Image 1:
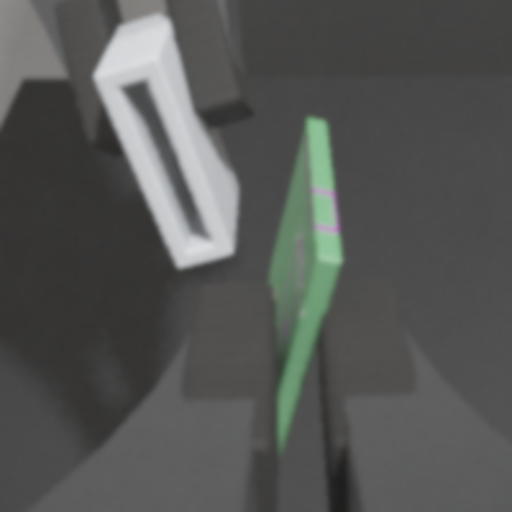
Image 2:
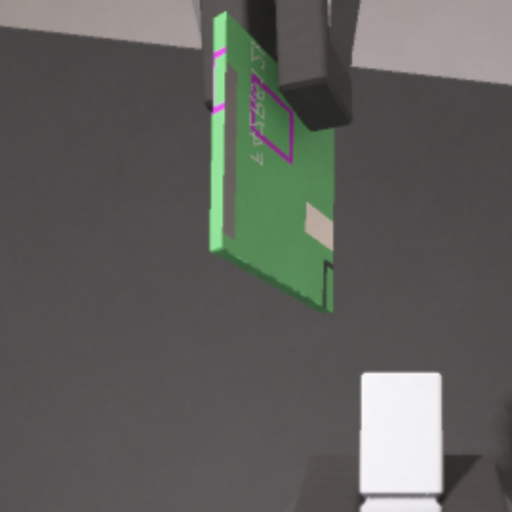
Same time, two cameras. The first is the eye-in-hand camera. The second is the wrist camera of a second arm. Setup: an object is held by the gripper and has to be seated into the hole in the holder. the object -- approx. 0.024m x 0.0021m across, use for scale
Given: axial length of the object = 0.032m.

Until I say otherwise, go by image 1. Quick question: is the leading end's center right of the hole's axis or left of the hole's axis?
right
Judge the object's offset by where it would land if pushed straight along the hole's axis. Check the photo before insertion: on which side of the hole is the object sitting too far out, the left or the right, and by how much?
The right, 17 mm
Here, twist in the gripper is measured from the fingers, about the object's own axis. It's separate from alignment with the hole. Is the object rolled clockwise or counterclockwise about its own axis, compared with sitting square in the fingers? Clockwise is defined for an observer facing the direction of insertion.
clockwise
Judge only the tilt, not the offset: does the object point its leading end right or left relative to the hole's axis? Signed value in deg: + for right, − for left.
0
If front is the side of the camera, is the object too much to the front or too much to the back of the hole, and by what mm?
Too much to the front, 6 mm.
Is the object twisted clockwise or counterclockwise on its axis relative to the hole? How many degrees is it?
clockwise, 29°
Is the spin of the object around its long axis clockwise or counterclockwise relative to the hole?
clockwise
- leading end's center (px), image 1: (293, 210)
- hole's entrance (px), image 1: (168, 172)
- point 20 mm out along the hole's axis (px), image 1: (151, 240)
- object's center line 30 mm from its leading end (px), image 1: (297, 353)
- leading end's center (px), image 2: (278, 285)
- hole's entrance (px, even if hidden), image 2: (401, 404)
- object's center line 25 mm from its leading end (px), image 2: (280, 119)
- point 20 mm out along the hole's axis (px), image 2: (401, 264)
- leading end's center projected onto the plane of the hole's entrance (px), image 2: (276, 407)
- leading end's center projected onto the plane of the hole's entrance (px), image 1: (291, 151)
